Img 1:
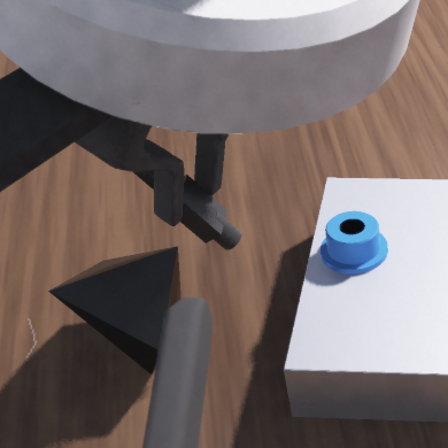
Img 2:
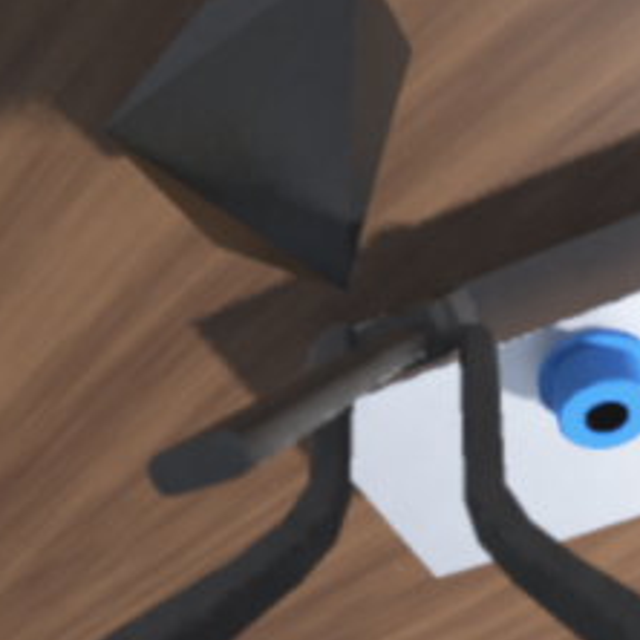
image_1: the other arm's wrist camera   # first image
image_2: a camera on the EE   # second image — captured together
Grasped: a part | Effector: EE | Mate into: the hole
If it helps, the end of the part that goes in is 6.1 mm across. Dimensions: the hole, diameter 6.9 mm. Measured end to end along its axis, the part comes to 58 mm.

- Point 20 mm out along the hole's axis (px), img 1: (346, 164)
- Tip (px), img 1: (233, 241)
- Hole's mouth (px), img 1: (352, 226)
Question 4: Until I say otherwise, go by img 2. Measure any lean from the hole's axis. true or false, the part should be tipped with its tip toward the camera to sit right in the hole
true
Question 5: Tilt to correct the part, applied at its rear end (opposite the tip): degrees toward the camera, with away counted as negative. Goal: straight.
-32°
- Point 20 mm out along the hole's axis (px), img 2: (630, 528)
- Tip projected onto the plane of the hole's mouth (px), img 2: (451, 297)
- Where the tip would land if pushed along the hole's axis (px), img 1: (235, 249)
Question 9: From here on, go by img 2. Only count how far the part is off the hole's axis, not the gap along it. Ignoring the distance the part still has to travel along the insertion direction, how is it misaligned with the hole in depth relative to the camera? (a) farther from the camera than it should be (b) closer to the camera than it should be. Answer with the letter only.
b
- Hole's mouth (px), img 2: (606, 417)
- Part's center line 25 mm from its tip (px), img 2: (380, 355)
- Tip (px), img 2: (452, 312)
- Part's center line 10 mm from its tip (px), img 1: (205, 217)
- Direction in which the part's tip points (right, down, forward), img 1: [0.58, 0.54, 0.61]
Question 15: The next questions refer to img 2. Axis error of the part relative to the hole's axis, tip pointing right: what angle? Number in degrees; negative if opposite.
13
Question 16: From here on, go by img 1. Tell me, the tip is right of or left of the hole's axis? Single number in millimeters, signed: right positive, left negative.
-31.3
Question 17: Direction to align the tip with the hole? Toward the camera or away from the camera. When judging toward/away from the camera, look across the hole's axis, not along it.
Away
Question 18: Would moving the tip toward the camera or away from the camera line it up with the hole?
Away
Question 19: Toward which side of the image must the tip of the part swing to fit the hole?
Left
